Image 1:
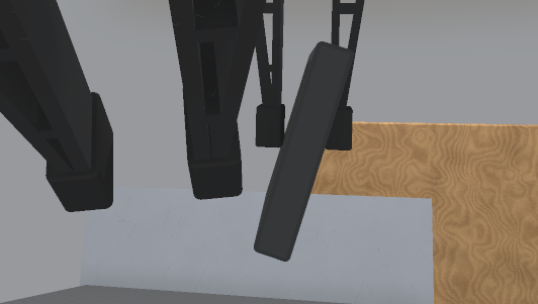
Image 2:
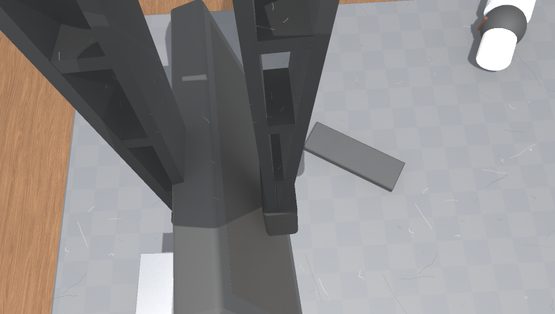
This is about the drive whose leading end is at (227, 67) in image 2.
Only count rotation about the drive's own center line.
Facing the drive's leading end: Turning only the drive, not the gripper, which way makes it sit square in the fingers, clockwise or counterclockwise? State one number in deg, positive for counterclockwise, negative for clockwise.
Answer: +16
